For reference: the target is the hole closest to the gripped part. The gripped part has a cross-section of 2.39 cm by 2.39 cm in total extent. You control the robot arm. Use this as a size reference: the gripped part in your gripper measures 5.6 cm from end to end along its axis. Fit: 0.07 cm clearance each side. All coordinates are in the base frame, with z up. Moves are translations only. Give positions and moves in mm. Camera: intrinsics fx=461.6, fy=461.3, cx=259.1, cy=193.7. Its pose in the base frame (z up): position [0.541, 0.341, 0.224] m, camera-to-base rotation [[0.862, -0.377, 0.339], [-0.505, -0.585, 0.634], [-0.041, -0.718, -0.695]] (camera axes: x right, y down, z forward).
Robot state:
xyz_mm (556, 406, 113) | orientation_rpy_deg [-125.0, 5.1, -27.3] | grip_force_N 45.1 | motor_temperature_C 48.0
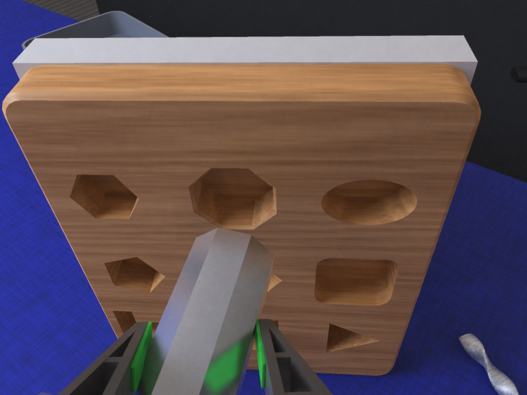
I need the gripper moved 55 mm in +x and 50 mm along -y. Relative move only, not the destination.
(55, -50, 0)
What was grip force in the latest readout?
45.1 N
